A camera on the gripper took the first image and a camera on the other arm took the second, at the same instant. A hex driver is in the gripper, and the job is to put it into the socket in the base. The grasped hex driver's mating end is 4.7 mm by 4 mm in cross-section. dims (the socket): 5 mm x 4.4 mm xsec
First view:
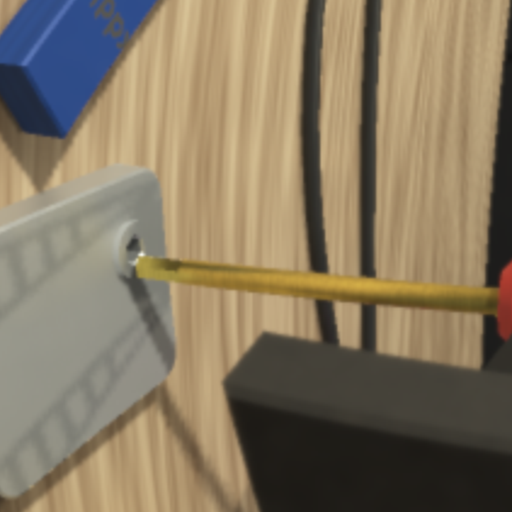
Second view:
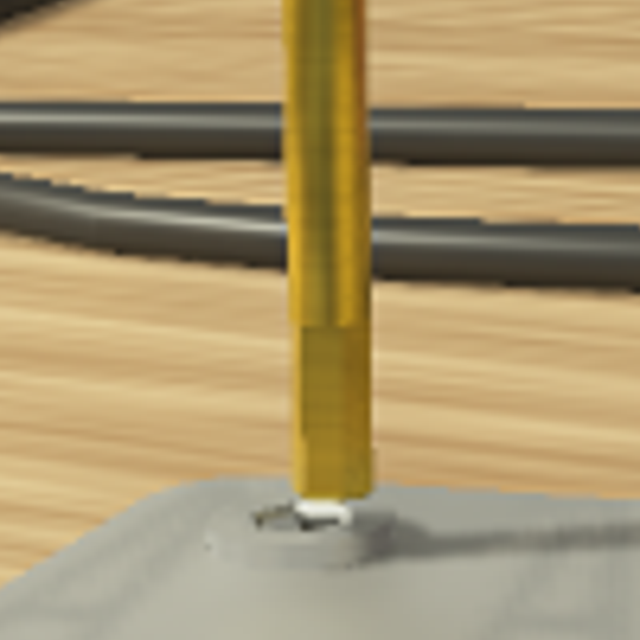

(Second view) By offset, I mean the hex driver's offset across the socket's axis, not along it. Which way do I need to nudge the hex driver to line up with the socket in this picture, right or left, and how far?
Left, 2 mm
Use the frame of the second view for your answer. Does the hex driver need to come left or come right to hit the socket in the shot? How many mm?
Left, 2 mm
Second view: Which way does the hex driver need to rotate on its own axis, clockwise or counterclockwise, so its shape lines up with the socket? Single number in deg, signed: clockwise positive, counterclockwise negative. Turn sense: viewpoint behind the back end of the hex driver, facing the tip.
10
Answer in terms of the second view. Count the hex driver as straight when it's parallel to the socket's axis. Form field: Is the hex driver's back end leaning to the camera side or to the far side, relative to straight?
The back end leans 7° to the far side.
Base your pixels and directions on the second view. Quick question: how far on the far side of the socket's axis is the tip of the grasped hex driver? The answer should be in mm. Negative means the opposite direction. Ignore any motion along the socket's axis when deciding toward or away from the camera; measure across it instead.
-2
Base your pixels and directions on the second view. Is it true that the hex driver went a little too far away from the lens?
No
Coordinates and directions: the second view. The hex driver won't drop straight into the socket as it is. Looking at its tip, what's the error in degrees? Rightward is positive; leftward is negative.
-3°
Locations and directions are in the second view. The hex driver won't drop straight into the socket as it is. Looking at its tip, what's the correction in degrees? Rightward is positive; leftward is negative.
+3°
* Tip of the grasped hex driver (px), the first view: (140, 266)
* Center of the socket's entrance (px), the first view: (135, 250)
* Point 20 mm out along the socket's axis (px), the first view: (218, 266)
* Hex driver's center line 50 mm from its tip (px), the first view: (382, 292)
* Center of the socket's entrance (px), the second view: (301, 516)
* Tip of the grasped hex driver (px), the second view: (333, 496)
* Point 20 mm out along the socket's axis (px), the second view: (277, 174)
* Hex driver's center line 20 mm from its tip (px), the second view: (327, 142)
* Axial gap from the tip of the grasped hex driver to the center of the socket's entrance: 2 mm
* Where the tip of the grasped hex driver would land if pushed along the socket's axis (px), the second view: (334, 524)
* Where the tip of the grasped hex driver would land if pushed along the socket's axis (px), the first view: (133, 264)
